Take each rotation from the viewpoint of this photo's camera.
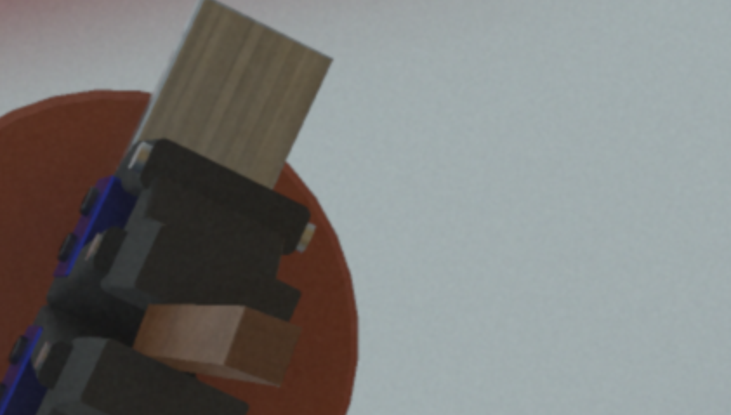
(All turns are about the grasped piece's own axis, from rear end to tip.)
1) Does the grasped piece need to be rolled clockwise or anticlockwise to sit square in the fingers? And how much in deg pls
clockwise, 5°
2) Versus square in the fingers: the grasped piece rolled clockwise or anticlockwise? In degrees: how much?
anticlockwise, 5°
